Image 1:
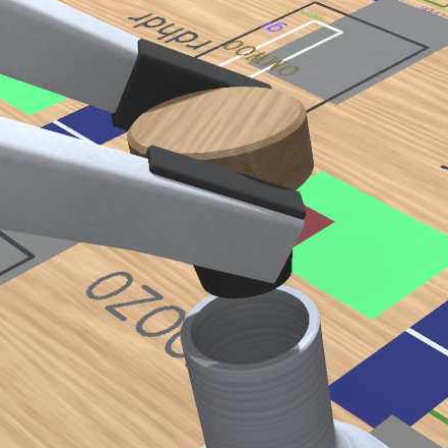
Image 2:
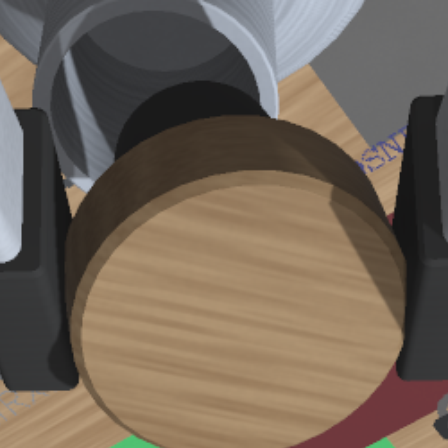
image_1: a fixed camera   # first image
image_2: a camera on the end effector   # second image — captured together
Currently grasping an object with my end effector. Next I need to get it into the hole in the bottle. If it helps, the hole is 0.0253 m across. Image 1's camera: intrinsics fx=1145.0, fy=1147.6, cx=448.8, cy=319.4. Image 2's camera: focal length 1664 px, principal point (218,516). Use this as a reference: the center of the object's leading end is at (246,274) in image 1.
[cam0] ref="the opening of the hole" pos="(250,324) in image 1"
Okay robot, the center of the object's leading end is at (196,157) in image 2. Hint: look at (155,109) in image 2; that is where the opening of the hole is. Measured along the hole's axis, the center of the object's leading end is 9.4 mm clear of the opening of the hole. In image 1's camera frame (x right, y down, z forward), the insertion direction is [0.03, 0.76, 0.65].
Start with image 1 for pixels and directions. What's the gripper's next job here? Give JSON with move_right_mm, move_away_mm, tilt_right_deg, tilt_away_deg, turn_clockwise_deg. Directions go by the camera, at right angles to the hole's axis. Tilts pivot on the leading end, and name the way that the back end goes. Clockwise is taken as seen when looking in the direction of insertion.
{"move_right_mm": -1.2, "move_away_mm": -5.0, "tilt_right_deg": 1, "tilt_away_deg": -8, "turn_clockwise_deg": 0}
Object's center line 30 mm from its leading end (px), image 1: (221,143)
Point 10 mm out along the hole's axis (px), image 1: (243,287)
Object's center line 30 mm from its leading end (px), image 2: (236,300)
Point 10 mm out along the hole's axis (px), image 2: (153,152)
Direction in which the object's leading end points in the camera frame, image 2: [-0.15, -0.65, 0.74]
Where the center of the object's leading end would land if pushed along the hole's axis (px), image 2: (197,117)
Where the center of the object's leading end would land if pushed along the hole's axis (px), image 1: (252,309)
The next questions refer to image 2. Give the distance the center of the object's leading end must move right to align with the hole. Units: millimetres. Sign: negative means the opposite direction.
-5
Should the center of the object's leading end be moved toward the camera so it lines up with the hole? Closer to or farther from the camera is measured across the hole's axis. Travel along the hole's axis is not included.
Yes
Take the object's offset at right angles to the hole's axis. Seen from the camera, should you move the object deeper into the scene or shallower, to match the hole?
Shallower
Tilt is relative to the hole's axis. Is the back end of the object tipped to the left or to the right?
right
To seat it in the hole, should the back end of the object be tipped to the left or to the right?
left
